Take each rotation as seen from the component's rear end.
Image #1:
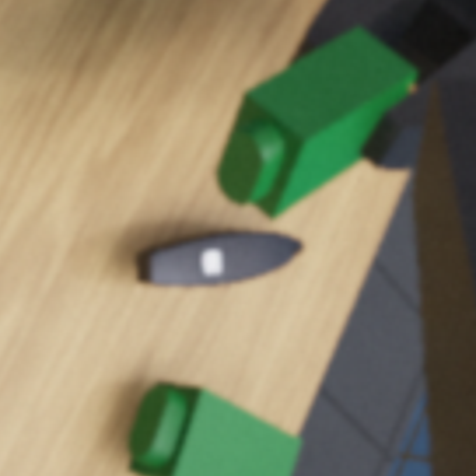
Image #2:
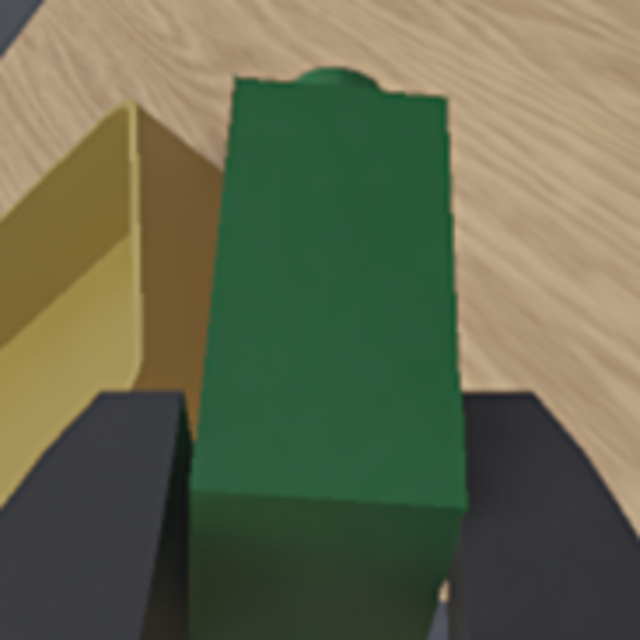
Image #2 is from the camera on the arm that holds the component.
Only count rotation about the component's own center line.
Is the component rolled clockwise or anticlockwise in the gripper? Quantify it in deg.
clockwise, 6°
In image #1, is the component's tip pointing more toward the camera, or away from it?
toward
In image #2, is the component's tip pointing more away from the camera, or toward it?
away
